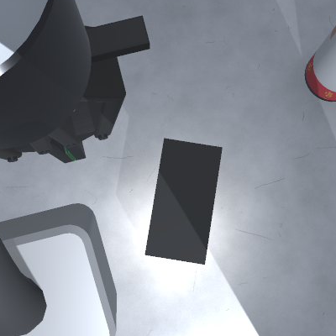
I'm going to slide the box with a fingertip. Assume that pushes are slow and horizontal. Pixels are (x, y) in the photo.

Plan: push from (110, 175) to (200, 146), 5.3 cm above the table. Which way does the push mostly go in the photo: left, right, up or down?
right

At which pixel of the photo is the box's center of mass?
(182, 205)

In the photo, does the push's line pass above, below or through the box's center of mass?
Above it

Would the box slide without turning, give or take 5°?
No
